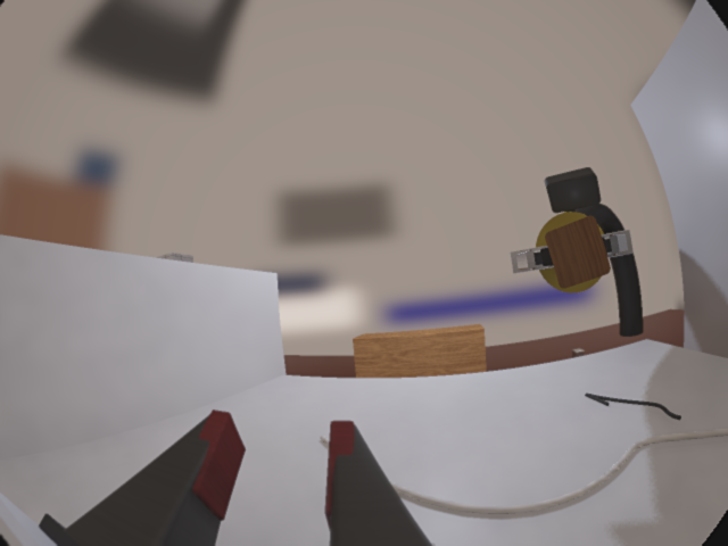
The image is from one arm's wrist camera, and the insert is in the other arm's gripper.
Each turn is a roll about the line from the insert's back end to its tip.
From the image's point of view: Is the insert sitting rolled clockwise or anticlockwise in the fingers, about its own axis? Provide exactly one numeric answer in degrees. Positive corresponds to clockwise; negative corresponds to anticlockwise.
-9

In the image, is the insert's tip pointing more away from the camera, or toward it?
toward

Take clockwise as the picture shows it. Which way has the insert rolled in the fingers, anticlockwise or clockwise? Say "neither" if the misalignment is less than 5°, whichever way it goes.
anticlockwise
